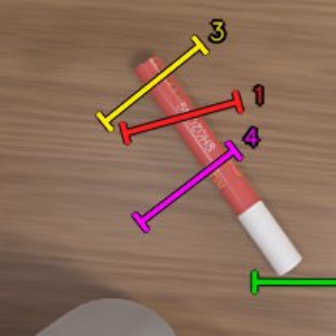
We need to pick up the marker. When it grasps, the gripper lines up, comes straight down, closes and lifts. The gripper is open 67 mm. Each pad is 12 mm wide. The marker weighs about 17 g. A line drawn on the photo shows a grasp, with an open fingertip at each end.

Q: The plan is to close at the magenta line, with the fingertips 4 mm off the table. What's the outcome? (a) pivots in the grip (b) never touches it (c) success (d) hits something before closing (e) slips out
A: c
